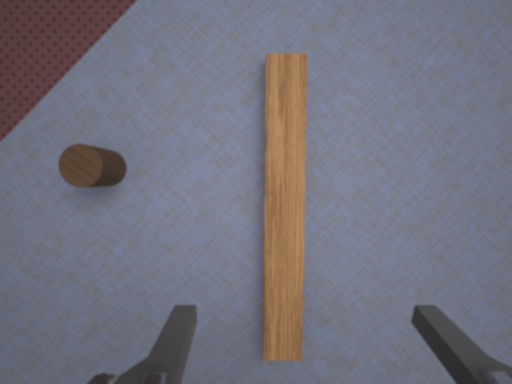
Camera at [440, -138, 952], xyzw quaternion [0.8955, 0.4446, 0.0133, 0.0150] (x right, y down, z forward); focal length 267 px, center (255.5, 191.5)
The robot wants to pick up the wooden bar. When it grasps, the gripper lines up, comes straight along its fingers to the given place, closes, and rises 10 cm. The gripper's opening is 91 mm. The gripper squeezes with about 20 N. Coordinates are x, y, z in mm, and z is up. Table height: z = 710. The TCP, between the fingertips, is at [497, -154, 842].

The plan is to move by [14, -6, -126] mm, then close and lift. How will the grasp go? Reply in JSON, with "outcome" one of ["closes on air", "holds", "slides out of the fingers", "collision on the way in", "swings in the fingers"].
{"outcome": "holds"}
